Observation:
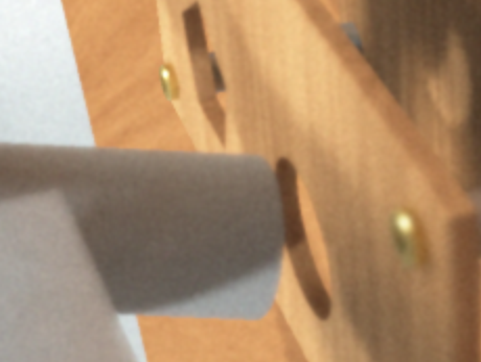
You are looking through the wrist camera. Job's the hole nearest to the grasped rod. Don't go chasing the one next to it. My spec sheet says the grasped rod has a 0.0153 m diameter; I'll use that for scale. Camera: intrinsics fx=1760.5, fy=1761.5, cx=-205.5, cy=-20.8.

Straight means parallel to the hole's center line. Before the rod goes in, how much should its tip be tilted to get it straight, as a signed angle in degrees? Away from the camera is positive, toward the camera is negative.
-8°

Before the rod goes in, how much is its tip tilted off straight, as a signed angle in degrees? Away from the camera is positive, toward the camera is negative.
+8°

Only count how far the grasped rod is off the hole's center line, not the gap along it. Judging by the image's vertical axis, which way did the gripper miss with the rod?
Up

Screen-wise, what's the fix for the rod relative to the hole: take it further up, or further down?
Take it further down on the screen.

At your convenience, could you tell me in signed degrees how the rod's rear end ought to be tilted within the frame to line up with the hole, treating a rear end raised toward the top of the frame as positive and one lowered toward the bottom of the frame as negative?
-14°

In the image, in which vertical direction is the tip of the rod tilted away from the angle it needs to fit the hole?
Down
